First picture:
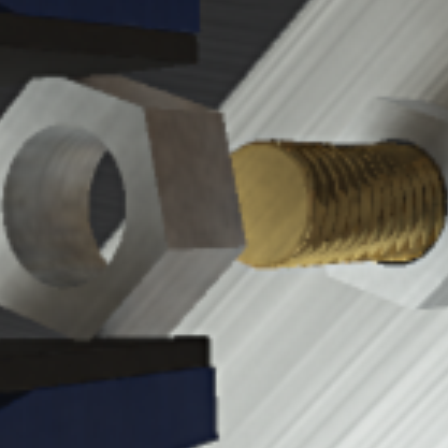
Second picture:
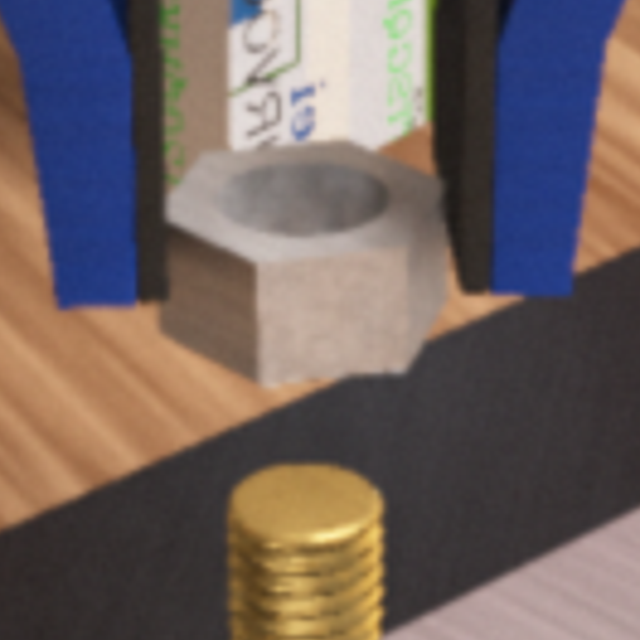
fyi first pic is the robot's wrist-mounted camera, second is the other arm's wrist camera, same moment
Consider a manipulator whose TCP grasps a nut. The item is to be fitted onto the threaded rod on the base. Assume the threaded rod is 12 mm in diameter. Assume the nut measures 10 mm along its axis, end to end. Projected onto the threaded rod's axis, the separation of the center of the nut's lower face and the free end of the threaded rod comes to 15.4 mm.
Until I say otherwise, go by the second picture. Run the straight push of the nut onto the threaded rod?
Yes. It's lined up and straight, so slide it straight on.
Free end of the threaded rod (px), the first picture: [258, 204]
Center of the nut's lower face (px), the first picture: [147, 205]
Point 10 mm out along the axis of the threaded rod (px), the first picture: [188, 205]
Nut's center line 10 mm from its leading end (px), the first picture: [64, 206]
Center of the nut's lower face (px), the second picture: [304, 320]
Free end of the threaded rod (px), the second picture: [304, 499]
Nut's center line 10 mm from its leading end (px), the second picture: [302, 200]
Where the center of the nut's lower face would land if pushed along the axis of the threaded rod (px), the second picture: [304, 499]
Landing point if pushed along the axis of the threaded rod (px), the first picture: [258, 204]
